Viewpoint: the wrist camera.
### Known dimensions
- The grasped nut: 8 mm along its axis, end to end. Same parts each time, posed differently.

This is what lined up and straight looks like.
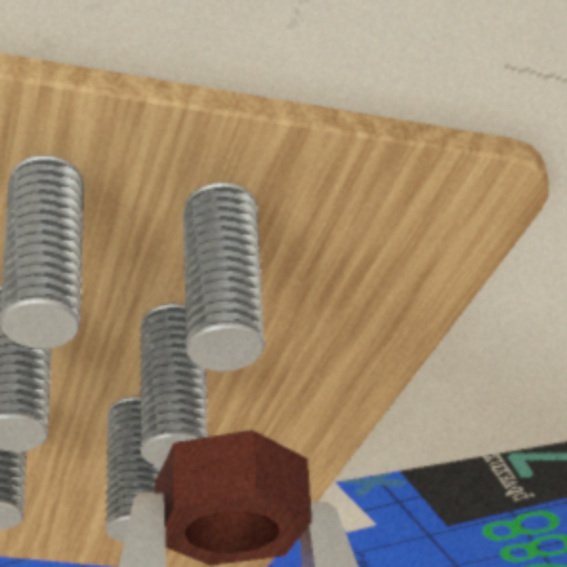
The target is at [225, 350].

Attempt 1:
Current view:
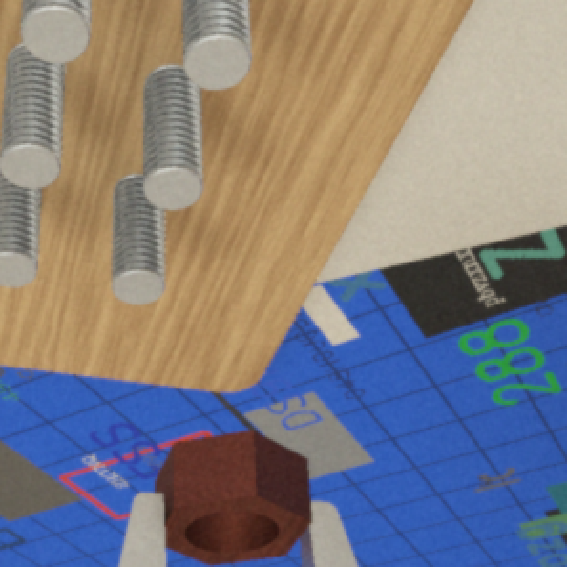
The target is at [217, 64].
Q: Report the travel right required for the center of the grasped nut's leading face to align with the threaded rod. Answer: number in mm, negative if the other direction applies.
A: 0.2
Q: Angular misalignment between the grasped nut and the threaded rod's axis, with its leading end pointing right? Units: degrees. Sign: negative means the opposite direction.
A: 0
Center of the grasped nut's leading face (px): [229, 468]
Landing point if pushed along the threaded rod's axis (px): [216, 64]

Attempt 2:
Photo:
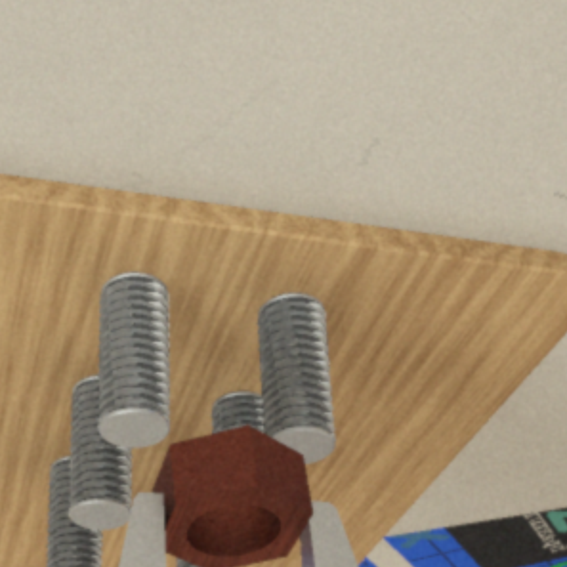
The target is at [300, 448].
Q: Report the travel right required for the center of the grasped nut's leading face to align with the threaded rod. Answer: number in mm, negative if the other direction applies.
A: 9.4
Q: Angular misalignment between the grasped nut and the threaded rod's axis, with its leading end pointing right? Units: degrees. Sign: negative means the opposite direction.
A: -5
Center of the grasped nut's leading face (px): [225, 471]
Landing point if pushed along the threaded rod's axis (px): [222, 372]

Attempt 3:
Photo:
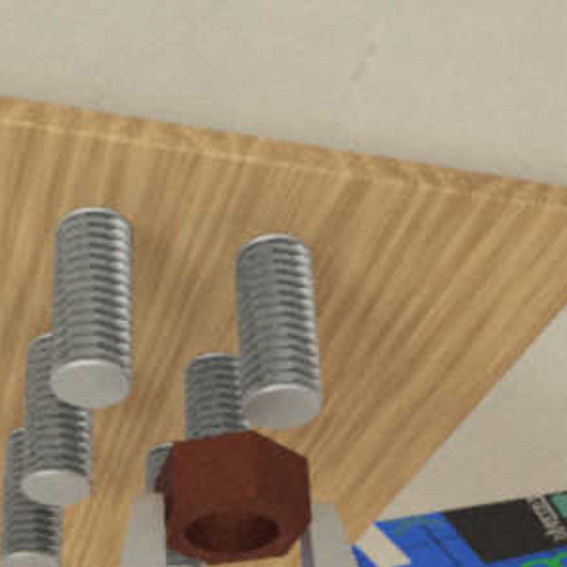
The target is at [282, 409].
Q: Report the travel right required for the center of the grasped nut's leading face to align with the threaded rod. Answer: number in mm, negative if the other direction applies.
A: 6.5
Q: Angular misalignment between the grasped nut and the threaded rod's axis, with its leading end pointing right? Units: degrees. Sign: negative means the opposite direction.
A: 0
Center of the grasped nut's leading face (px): [229, 468]
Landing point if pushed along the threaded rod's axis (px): [227, 415]

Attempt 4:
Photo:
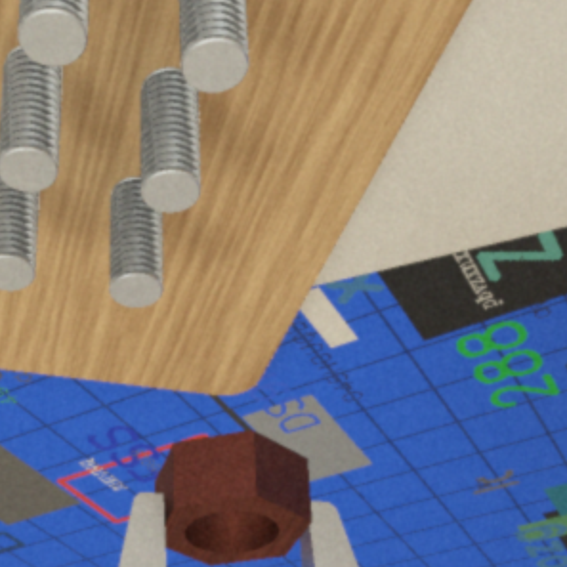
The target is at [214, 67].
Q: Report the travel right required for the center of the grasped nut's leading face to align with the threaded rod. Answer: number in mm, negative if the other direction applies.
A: 0.0
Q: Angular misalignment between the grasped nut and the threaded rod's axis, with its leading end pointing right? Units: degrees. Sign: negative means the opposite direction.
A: 0
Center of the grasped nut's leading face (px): [229, 468]
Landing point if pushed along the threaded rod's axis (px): [214, 67]

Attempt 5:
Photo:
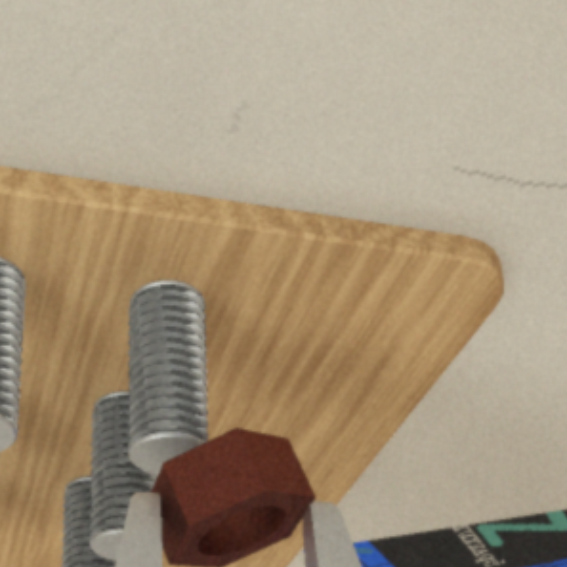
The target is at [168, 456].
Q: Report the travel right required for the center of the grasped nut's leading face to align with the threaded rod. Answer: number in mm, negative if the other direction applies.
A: -5.5
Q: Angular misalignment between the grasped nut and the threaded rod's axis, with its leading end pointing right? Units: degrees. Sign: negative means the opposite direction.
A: -20
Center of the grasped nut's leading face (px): [215, 470]
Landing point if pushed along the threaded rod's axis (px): [214, 448]

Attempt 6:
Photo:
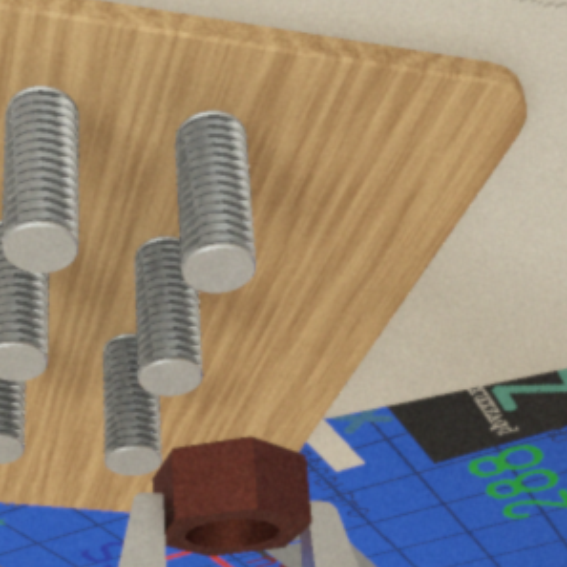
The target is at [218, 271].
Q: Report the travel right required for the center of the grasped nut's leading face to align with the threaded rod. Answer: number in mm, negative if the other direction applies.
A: 0.4
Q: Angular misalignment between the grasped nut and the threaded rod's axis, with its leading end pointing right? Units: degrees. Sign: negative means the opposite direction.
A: 0
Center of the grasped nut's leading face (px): [227, 465]
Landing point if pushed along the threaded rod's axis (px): [215, 263]
